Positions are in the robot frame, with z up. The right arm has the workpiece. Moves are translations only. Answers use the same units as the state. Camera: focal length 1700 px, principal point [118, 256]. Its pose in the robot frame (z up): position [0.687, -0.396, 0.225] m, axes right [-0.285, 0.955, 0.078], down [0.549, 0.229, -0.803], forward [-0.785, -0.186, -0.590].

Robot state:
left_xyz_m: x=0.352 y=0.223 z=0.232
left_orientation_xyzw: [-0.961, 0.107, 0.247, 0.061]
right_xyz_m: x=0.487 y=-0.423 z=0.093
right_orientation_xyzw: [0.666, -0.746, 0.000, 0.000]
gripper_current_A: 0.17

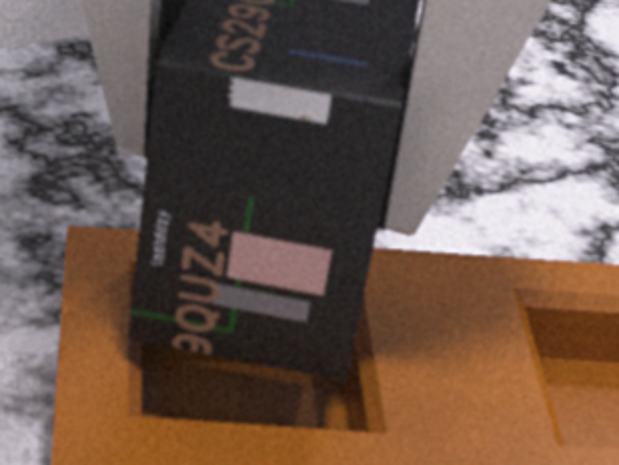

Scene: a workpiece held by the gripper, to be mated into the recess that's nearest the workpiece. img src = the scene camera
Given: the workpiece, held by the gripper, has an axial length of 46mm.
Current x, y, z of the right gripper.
x=0.487 y=-0.423 z=0.093
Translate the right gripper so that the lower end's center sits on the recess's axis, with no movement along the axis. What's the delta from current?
x=0.005 y=0.002 z=0.000
